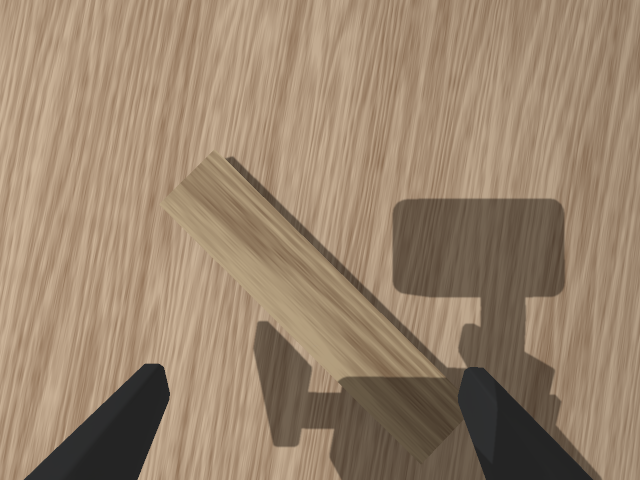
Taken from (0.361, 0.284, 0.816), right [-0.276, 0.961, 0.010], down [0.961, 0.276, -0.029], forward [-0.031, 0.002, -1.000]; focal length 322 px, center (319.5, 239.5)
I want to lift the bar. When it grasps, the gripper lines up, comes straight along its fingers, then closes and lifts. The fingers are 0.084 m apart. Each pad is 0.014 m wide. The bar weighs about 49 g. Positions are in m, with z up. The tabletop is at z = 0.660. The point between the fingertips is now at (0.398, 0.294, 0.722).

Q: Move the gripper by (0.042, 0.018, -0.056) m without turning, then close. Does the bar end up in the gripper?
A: No.

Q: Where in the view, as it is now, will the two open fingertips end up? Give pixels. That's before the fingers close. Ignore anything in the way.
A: (235, 430) and (418, 431)
